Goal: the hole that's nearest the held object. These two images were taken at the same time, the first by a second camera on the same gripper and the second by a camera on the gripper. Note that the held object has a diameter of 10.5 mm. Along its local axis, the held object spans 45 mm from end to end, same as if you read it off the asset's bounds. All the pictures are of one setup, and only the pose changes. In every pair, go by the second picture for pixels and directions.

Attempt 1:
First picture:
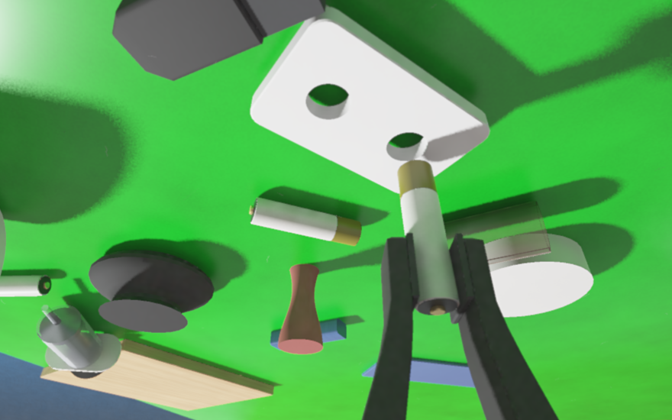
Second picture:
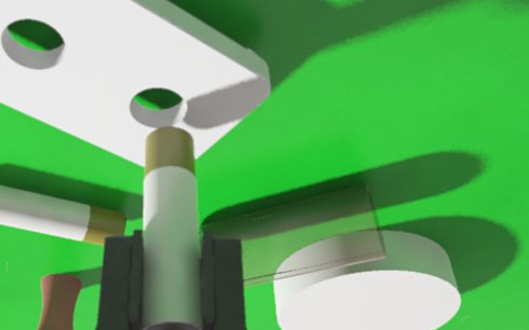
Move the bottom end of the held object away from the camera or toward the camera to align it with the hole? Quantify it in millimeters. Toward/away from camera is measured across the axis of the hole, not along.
Toward, 5 mm
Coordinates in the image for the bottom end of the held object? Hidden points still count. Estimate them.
(169, 141)
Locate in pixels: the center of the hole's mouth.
(157, 108)
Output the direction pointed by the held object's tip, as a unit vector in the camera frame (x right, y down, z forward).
[-0.01, -0.81, 0.59]

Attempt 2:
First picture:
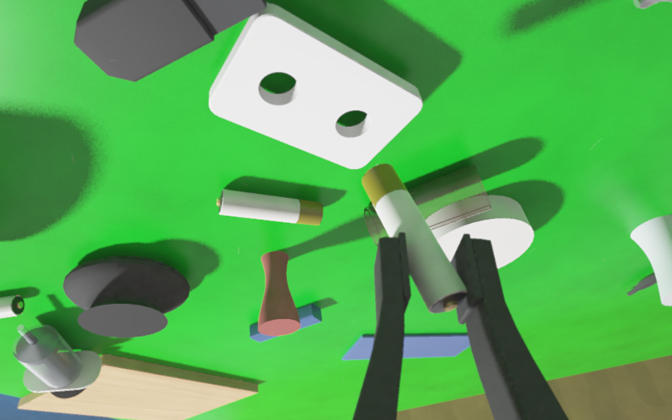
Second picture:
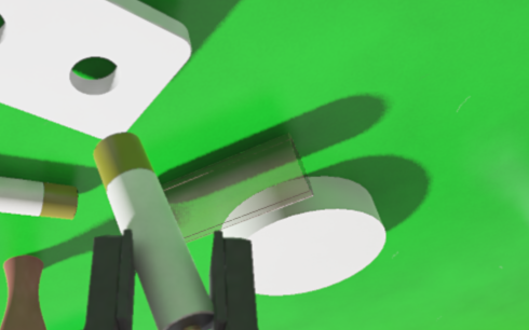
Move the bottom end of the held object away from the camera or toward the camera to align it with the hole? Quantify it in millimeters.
Away, 1 mm
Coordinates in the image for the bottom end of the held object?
(117, 148)
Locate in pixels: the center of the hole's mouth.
(95, 76)
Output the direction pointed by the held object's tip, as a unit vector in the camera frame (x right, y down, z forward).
[-0.33, -0.75, 0.57]

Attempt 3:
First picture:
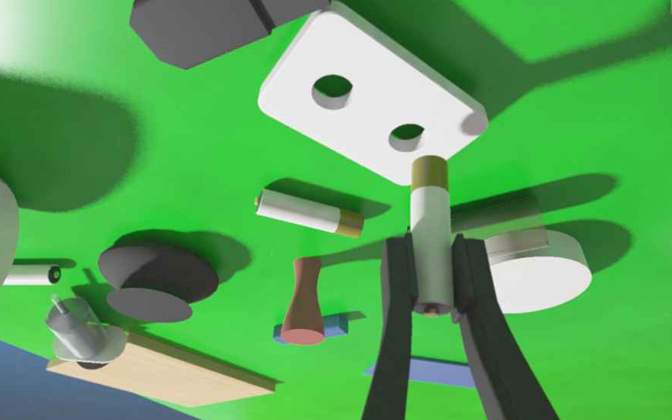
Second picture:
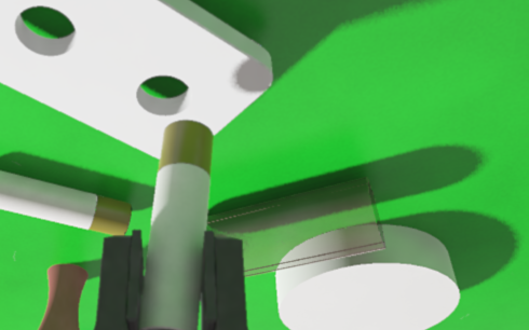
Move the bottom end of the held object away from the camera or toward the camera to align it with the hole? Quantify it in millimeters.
0 mm
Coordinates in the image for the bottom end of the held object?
(188, 133)
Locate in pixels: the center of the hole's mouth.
(163, 96)
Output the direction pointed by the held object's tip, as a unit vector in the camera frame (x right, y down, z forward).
[0.11, -0.86, 0.49]

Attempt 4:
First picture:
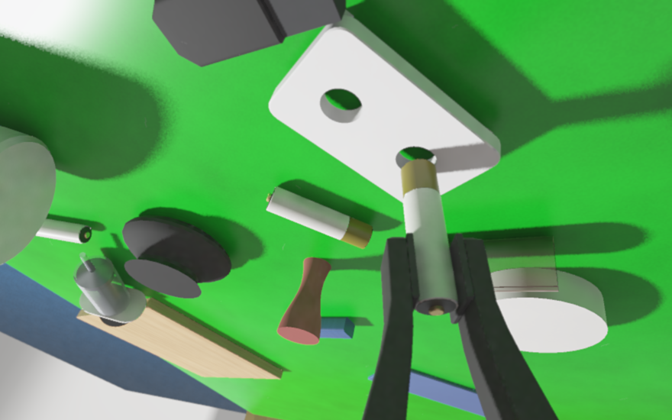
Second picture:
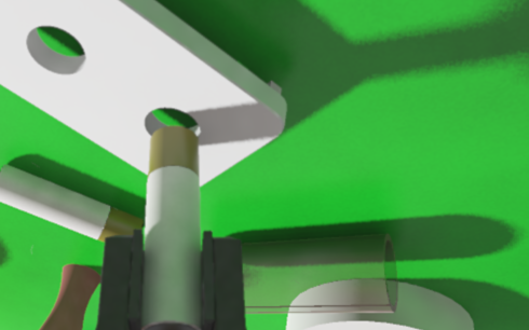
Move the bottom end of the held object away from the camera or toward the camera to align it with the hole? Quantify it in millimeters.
Toward, 1 mm
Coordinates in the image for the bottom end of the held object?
(174, 141)
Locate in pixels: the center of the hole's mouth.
(171, 127)
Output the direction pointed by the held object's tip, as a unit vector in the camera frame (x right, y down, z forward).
[0.02, -0.81, 0.58]

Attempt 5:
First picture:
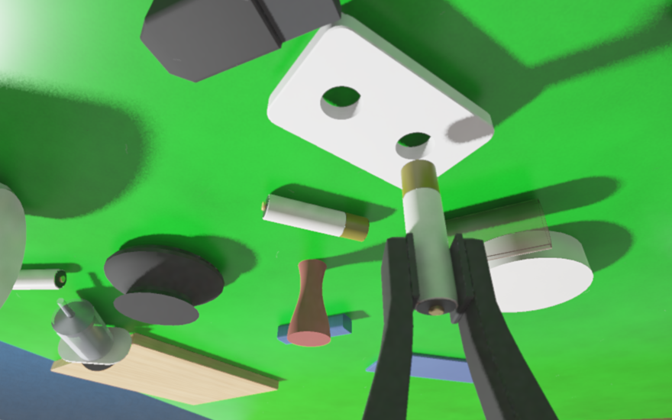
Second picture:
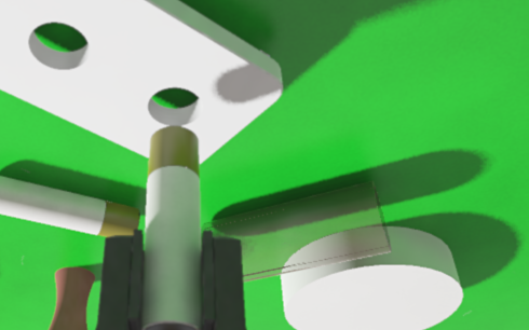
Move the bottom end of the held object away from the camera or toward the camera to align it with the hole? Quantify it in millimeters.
0 mm
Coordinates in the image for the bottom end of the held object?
(174, 141)
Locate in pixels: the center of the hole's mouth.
(174, 107)
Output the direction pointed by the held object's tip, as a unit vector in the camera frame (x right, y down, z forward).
[0.02, -0.81, 0.58]
